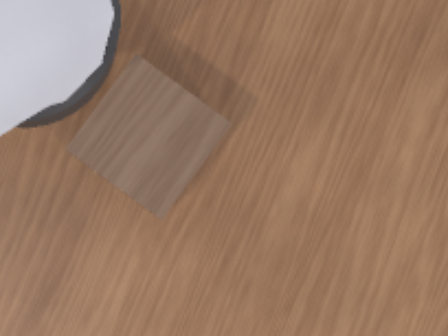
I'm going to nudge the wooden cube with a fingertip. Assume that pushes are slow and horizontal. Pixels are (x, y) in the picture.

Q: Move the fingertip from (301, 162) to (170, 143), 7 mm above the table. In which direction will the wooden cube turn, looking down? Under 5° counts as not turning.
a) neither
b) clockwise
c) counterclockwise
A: a
